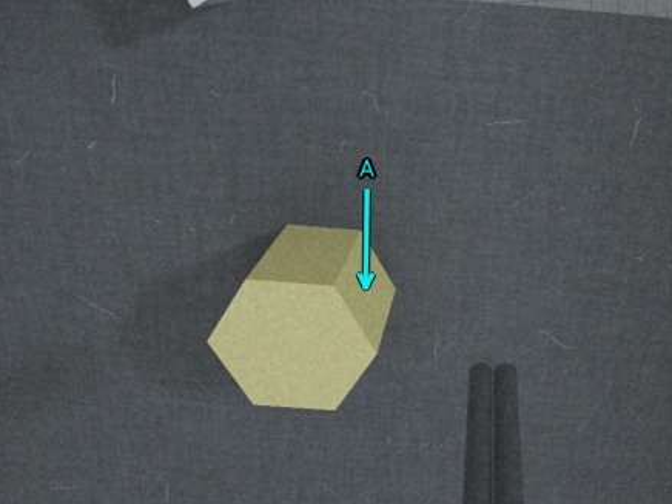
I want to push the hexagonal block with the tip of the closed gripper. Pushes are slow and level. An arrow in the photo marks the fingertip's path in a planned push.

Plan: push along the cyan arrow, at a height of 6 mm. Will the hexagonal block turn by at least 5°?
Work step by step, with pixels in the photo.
The push goes from (366, 190) to (365, 287).
In the photo, it goes mostly down.
The center of mass is at (309, 312). Projected to the push's height, it's at (320, 292).
The push's line passes right of the center of mass.
Pushing down, right of the center of mass, turns it clockwise.
Answer: Yes
